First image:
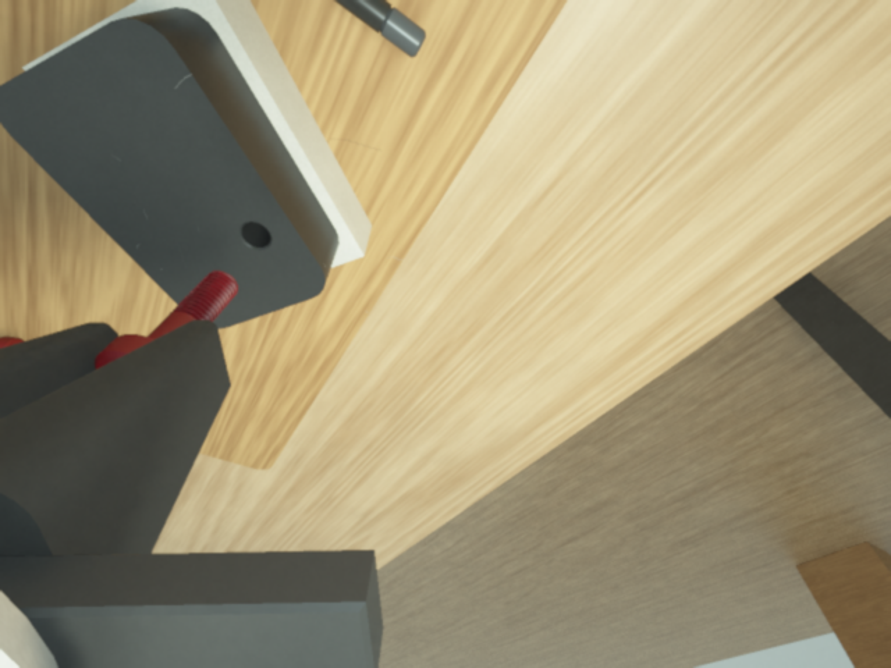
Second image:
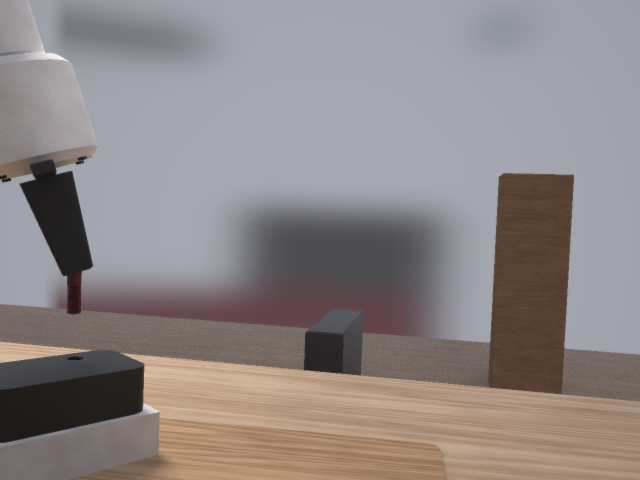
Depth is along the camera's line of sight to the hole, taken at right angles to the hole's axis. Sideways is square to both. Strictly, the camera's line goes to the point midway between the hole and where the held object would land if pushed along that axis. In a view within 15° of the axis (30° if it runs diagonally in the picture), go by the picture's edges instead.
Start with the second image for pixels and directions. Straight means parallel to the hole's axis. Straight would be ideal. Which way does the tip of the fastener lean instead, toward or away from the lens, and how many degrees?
Away from the lens, 8°
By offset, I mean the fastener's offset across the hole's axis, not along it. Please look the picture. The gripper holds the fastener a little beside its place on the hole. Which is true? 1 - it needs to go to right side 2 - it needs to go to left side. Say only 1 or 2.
1
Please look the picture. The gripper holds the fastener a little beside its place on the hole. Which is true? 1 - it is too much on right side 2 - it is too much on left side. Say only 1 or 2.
2
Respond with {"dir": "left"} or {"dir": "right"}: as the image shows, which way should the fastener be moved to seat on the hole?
{"dir": "right"}
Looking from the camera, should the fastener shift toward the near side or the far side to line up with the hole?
Near side
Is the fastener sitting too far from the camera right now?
Yes
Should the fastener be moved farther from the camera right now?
No
